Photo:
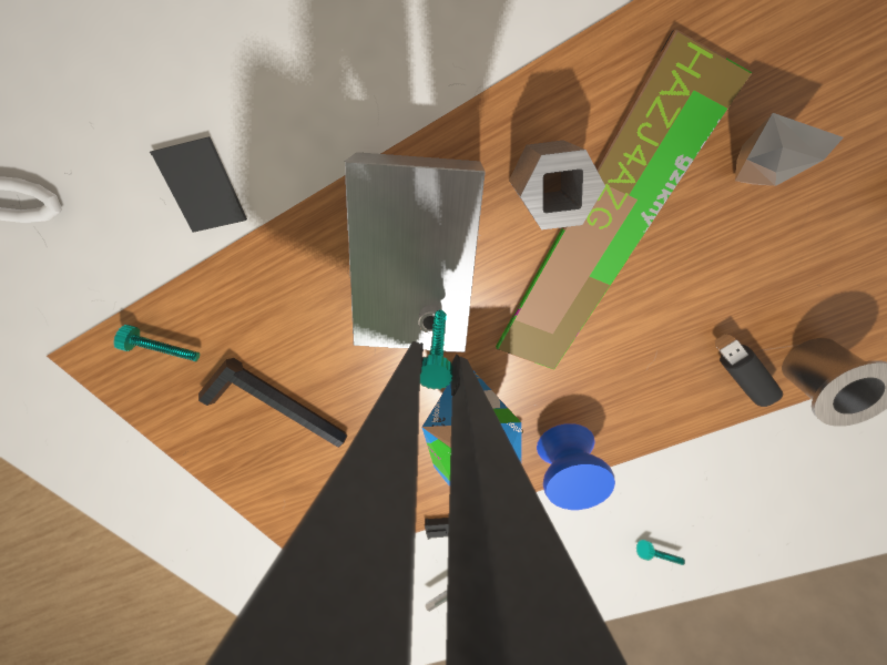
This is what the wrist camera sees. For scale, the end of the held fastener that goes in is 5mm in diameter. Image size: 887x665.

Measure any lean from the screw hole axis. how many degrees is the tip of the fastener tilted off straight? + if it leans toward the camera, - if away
+9°
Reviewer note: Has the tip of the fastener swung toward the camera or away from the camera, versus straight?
The tip has swung 9° toward the camera.
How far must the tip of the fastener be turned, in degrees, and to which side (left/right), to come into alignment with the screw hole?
3 degrees, left
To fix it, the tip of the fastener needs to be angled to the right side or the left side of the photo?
It needs to be angled to the left side.
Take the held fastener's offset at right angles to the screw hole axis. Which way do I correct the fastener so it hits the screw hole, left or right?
left
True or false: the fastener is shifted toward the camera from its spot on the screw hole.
True
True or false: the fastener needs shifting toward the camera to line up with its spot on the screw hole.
False
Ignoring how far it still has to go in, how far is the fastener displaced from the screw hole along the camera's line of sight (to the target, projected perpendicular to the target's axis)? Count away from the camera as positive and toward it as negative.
-4.4 mm
